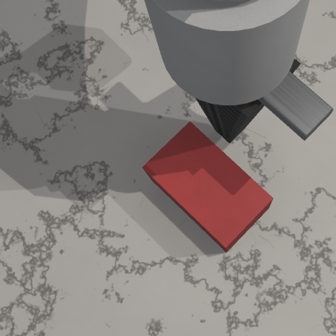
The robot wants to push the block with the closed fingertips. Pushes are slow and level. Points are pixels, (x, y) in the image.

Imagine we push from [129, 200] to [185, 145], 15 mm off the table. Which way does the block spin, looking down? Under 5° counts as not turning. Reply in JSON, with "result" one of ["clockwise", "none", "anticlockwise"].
{"result": "clockwise"}
